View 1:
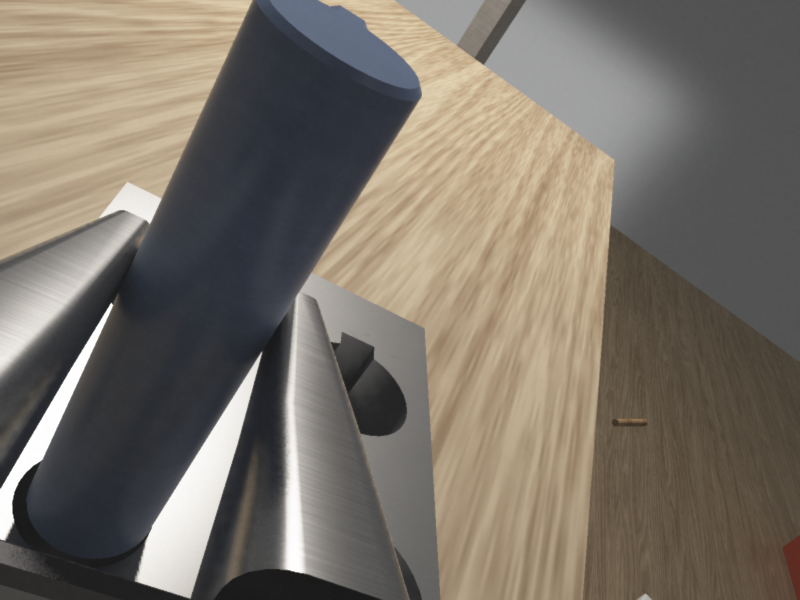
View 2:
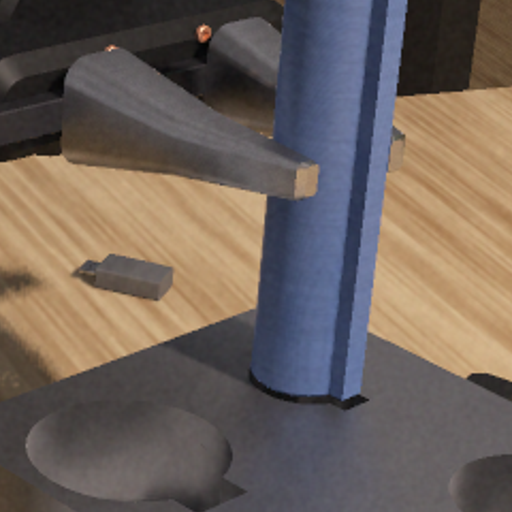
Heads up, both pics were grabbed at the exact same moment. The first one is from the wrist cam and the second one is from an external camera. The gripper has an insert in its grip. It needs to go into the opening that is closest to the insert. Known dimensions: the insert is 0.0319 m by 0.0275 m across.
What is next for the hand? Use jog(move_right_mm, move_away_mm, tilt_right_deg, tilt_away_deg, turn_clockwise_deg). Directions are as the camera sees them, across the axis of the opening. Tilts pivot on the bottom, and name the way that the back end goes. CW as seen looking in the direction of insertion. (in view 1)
jog(-1.0, 0.2, 0, 0, 0)
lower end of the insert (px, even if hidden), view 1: (92, 505)
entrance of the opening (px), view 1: (87, 505)
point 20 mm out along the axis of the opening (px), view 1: (115, 451)
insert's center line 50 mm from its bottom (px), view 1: (174, 354)
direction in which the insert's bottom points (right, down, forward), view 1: [-0.52, 0.71, 0.47]
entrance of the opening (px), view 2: (304, 377)
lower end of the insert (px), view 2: (301, 374)
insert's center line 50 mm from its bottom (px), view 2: (319, 204)
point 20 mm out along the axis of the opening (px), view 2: (311, 311)
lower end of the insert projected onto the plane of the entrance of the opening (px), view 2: (300, 378)
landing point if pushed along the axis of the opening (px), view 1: (91, 508)
